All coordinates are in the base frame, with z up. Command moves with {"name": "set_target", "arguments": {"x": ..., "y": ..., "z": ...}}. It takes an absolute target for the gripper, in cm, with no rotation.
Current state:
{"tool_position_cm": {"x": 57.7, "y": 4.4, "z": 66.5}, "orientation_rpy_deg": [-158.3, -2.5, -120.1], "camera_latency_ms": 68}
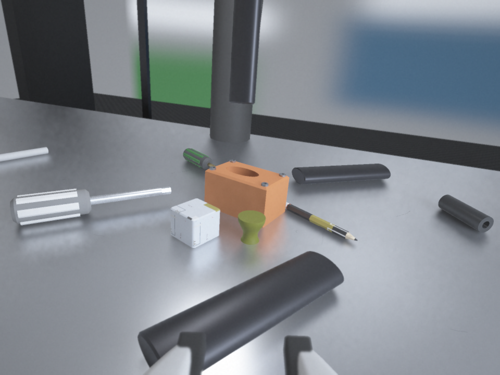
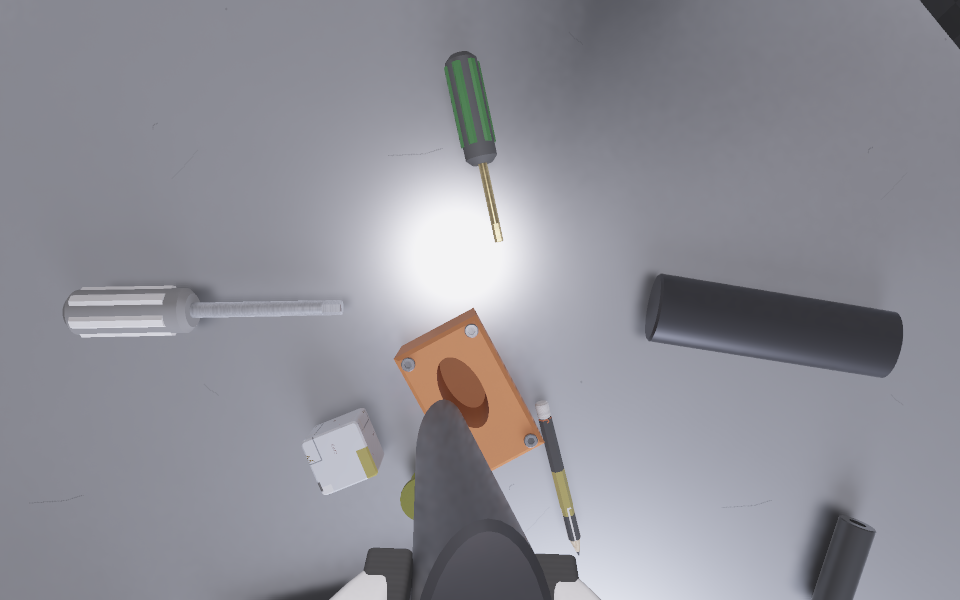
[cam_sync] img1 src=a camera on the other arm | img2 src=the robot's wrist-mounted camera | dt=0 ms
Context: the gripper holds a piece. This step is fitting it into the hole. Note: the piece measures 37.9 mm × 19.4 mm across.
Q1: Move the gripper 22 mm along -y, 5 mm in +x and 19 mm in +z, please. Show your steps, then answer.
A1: Now at {"x": 57.7, "y": 4.4, "z": 66.5}
Move by {"x": 0.5, "y": -2.2, "z": 1.9}
x: 57.7 + 0.5 = 58.2
y: 4.4 - 2.2 = 2.2
z: 66.5 + 1.9 = 68.4
So: {"name": "set_target", "arguments": {"x": 58.2, "y": 2.2, "z": 68.4}}
